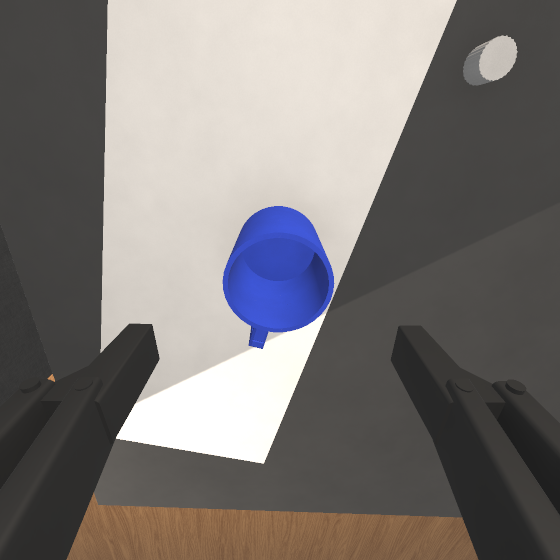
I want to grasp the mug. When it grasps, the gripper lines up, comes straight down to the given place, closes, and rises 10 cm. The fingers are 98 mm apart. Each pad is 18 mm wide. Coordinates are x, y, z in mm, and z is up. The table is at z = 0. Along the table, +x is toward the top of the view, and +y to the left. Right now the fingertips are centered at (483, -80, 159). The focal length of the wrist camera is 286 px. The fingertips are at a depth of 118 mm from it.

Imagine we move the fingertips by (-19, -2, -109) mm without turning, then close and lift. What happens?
It's held firmly, and lifts cleanly.
